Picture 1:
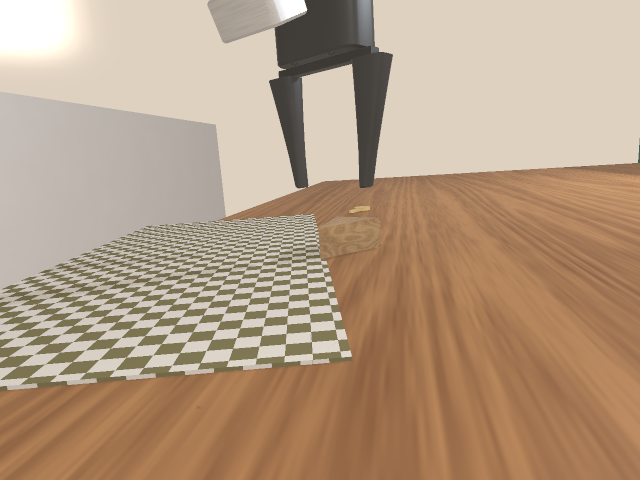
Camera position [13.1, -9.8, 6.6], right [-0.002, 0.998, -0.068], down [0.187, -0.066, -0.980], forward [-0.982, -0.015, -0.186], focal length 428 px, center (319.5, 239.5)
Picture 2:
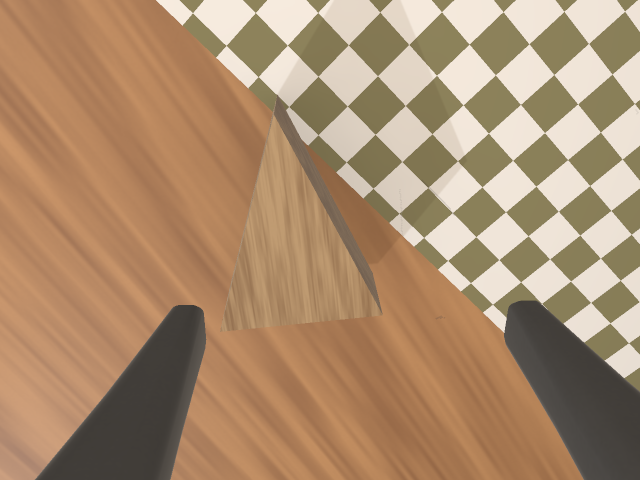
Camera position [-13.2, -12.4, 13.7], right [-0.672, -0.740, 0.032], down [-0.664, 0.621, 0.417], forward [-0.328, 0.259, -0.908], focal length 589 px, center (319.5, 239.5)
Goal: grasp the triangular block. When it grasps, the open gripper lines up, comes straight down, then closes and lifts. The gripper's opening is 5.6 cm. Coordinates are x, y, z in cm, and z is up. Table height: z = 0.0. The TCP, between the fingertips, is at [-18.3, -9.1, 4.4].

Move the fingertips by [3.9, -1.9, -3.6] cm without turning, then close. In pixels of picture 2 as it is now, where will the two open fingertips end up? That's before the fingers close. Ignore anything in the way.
[156, 67] and [422, 66]

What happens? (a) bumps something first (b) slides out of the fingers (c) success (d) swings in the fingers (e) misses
e

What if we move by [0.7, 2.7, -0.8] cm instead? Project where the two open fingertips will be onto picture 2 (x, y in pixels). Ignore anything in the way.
[95, 362] and [369, 358]
